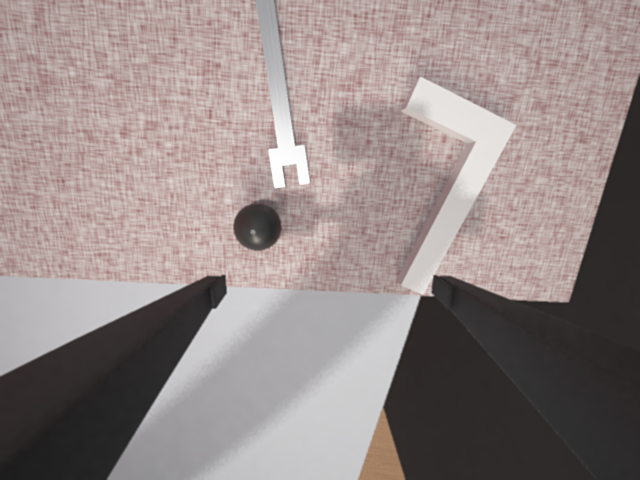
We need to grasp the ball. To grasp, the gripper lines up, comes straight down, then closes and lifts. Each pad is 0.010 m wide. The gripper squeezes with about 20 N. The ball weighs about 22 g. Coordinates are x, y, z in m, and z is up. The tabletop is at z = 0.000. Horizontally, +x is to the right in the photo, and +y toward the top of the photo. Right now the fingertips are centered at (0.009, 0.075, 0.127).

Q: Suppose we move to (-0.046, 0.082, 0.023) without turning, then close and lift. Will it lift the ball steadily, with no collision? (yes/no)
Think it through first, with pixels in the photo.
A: Open fingertips: (197, 229) and (318, 230)
Their height above the table: 0.023 m
Way in: clear.
The fingers overlap it by 0.018 m from their tips.
Width at the pads: 0.039 m
Once gripped, the pads press on it about 10° from head-on.
Weight: about 22 g
Center of mass: (257, 227), 0.002 m horizontally from the middle of where it's gripped
The pads can hold that.
Answer: yes
